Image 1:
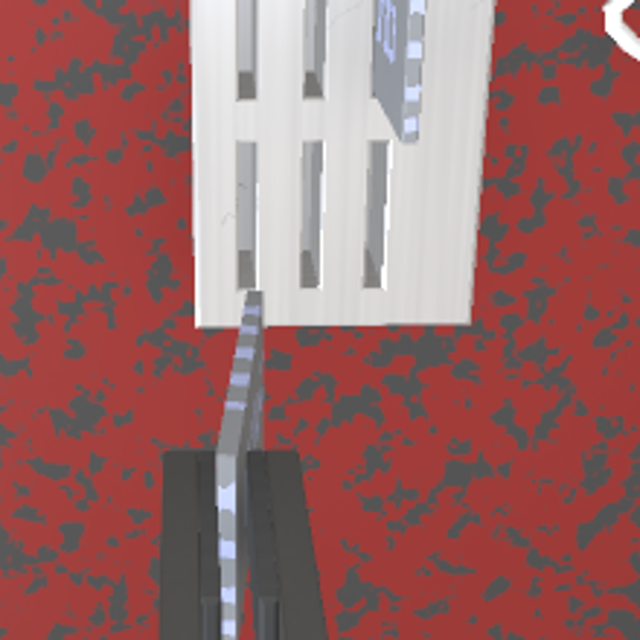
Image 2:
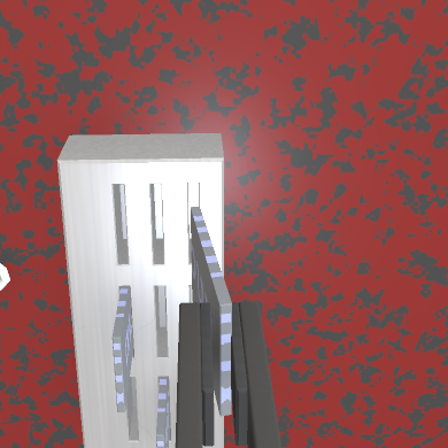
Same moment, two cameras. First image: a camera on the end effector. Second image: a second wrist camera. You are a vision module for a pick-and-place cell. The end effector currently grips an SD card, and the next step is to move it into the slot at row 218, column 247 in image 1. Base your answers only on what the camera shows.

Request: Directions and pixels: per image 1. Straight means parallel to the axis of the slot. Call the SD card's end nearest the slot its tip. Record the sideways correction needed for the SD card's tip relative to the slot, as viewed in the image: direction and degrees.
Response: Left, 9°
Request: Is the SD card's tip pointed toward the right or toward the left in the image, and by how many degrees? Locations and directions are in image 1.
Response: Toward the right, 9°
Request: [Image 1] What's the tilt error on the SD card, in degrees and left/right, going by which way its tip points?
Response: 9° right
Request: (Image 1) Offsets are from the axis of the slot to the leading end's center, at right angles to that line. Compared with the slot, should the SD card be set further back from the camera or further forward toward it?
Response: Further forward
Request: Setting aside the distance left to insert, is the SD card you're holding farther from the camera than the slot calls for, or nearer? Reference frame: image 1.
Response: Farther
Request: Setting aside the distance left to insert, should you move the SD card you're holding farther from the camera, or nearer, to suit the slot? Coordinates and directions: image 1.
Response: Nearer
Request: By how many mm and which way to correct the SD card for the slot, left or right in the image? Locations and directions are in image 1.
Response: 1.5 mm right
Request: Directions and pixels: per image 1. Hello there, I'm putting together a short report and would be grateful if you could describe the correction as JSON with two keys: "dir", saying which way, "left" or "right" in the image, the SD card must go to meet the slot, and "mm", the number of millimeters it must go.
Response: {"dir": "right", "mm": 1.5}
